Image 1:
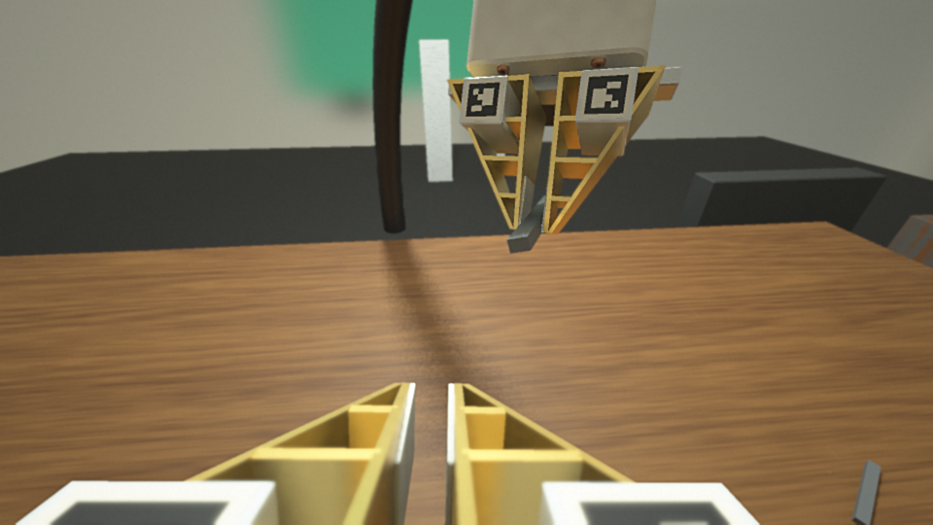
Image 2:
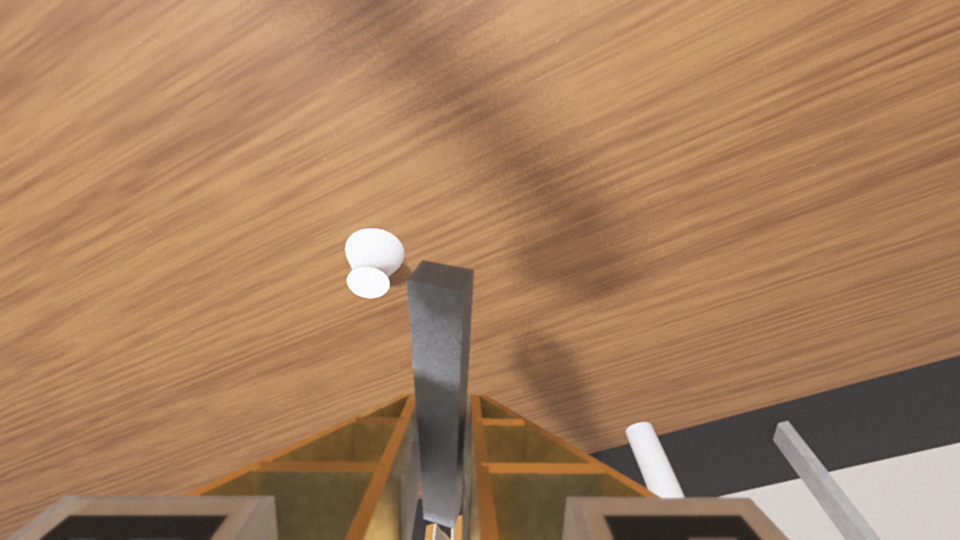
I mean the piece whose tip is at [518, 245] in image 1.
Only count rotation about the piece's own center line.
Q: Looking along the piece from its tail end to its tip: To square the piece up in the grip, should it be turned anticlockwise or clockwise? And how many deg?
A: anticlockwise, 16°
